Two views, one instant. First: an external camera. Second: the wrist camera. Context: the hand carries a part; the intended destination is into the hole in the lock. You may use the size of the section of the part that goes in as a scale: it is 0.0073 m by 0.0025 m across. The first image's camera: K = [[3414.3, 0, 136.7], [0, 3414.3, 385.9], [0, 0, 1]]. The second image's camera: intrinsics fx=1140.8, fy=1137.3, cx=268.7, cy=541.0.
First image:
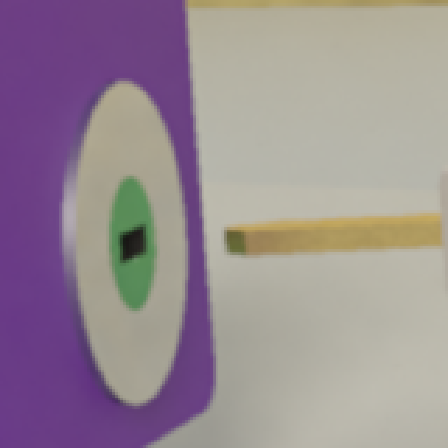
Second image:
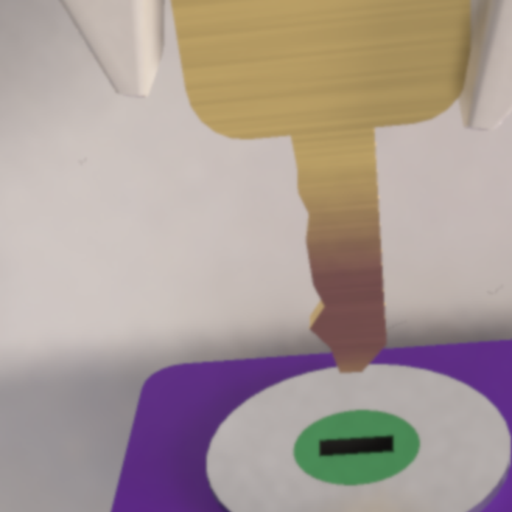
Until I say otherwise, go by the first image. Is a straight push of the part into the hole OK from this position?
Yes. It's lined up and straight, so guide it straight in.
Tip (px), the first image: (227, 239)
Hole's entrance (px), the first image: (132, 243)
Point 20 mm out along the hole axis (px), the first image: (326, 236)
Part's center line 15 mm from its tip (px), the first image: (375, 232)
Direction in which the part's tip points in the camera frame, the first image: [-0.94, 0.03, 0.34]
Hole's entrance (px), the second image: (356, 446)
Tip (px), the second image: (351, 365)
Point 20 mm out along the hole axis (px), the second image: (341, 274)
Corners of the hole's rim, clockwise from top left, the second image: (319, 440), (393, 435), (394, 452), (318, 457)
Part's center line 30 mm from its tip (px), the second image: (325, 57)
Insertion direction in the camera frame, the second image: [0.12, 0.75, 0.65]
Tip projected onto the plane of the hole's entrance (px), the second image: (357, 446)
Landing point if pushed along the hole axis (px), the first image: (132, 243)
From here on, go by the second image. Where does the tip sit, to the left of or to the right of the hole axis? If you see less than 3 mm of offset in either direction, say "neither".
neither
